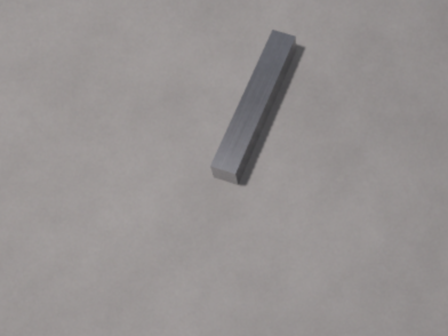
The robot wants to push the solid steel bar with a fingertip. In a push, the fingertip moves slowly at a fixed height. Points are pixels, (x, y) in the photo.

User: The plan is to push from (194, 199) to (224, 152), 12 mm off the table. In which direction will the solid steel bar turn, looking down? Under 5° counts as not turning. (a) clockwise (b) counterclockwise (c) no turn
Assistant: c

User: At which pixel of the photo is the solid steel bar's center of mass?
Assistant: (255, 104)

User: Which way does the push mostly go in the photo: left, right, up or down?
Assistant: up
